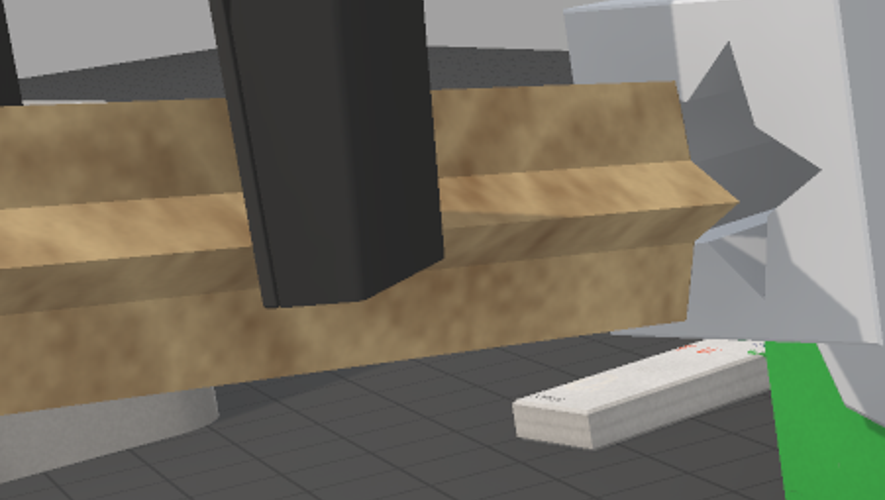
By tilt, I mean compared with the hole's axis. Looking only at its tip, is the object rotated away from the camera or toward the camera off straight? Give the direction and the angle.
Toward the camera, 5.2°
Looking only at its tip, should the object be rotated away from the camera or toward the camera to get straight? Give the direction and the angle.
Away from the camera, 5.2°
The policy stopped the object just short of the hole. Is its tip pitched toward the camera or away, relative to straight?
Its tip is pitched toward the camera.
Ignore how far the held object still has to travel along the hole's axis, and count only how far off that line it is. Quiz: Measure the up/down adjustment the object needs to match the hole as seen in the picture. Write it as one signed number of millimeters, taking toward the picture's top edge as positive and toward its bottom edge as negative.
+1.3 mm
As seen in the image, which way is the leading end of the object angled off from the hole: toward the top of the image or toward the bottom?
bottom
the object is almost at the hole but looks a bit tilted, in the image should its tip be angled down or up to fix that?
its tip should be angled up.
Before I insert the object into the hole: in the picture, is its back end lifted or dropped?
Lifted
